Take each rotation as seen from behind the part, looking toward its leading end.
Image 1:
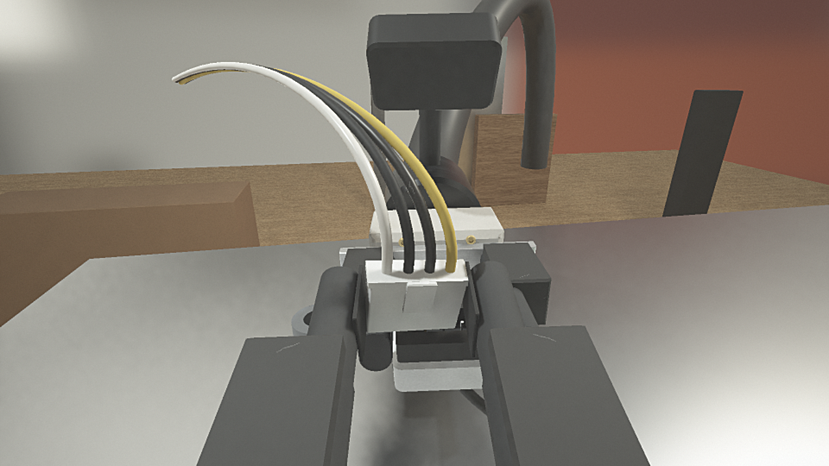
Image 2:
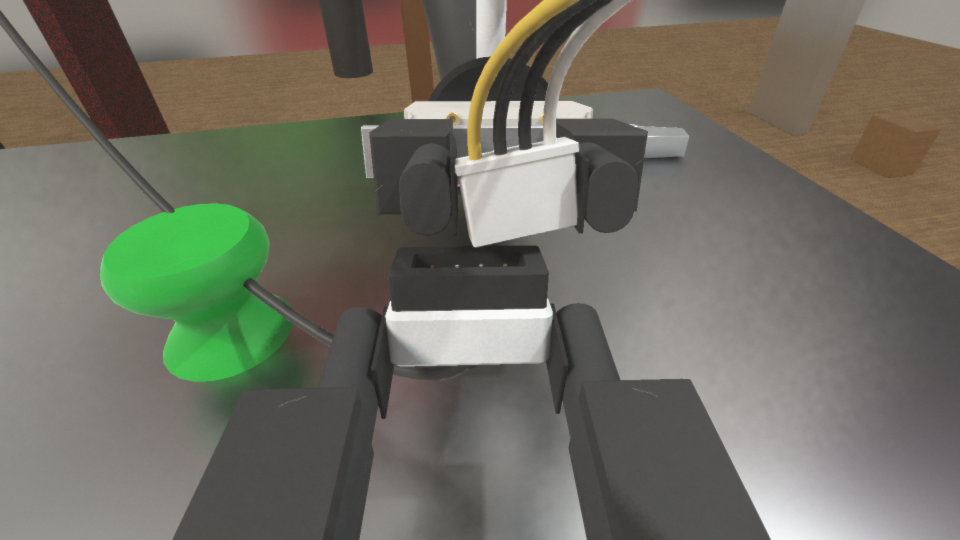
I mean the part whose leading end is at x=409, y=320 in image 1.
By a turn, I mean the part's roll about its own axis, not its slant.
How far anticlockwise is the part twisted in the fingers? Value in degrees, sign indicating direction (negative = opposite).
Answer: 9
